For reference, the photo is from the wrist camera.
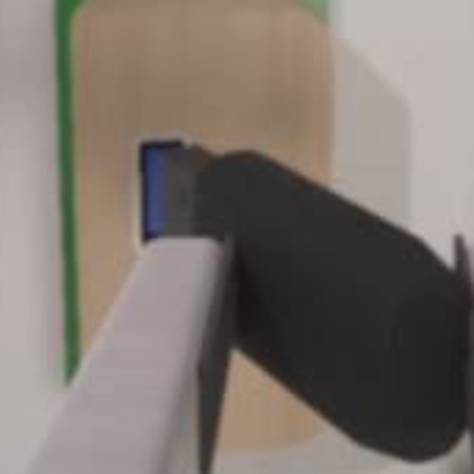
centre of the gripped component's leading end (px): (179, 203)
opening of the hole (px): (162, 193)
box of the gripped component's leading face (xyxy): [157, 142, 200, 264]
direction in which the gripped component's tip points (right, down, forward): [-0.53, -0.15, 0.83]
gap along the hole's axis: 0.0169 m
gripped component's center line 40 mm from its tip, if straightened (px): (223, 376)
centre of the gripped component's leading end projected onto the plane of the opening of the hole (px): (166, 154)
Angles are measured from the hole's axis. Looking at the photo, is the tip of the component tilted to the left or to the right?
To the left.
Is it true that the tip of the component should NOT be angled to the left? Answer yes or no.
yes
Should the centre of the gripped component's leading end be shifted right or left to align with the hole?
left
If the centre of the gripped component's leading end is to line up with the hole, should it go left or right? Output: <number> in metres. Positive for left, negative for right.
+0.0015
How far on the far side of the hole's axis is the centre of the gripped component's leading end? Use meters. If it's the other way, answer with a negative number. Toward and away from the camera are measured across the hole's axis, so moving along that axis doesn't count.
-0.0044
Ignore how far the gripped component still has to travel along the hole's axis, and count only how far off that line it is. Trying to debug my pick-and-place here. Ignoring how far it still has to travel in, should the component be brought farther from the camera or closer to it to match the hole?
Farther
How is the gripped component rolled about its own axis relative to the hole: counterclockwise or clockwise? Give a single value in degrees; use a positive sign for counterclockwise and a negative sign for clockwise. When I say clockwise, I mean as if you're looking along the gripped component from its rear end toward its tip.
0
